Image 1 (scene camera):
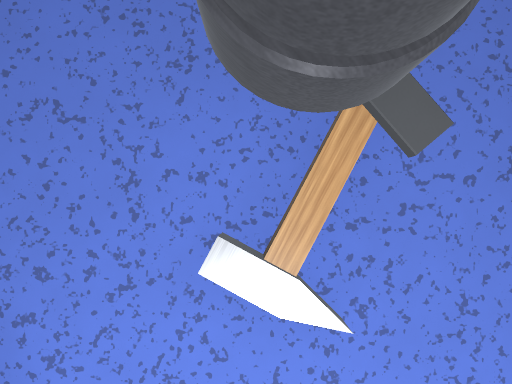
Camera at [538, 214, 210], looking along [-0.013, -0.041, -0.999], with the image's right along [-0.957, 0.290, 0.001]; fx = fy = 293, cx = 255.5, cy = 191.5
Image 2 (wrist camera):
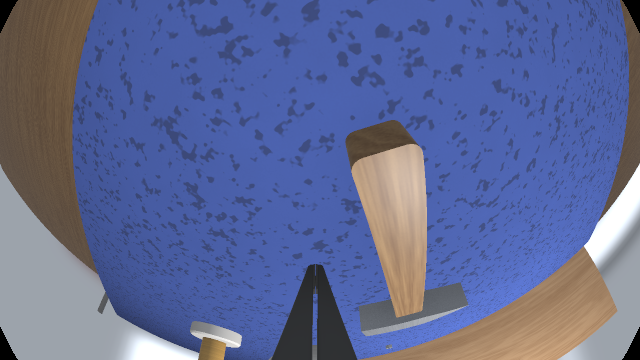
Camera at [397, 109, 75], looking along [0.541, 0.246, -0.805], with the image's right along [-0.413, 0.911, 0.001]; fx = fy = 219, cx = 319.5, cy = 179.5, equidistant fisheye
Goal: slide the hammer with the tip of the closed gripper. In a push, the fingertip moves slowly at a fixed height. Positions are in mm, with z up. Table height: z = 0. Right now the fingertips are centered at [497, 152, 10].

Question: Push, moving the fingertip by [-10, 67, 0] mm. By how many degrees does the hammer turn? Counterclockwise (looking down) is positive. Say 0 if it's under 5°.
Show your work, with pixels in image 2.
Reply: The push goes from [315, 266] to [413, 275].
In image 2, it goes mostly right.
The center of mass is at [404, 309].
The push's line passes above the center of mass.
Pushing right, above the center of mass, turns it clockwise.
Answer: -17

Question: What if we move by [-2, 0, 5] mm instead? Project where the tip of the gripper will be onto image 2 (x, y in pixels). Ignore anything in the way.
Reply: [316, 273]
